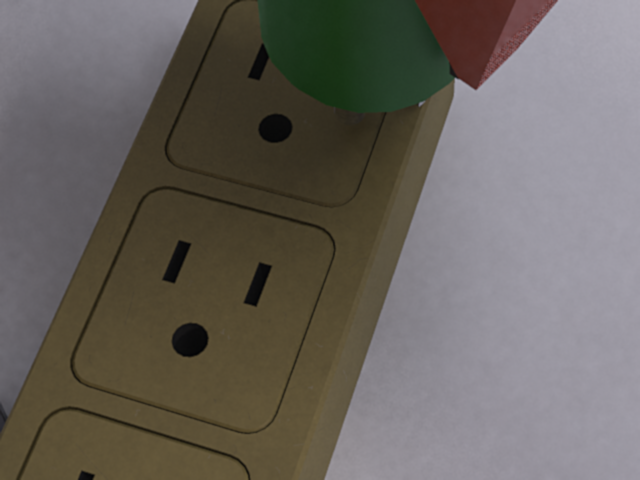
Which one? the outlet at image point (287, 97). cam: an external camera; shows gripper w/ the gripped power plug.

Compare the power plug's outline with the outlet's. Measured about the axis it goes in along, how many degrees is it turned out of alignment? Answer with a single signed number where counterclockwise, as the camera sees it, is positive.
-24.8 degrees

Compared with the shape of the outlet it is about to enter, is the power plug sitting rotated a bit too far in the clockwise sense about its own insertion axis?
Yes

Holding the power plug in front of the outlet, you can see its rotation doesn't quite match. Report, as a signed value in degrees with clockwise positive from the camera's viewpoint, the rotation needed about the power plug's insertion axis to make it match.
-24.8 degrees

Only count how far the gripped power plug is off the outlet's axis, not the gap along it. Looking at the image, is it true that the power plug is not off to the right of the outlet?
No

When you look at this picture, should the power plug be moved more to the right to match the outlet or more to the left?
left

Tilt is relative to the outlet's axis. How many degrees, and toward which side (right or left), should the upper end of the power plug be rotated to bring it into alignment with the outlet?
2.5° to the left

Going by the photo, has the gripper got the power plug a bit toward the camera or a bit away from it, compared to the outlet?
A bit toward the camera, 1.6 mm.

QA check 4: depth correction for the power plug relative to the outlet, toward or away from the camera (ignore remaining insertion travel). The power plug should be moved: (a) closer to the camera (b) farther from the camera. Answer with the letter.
b
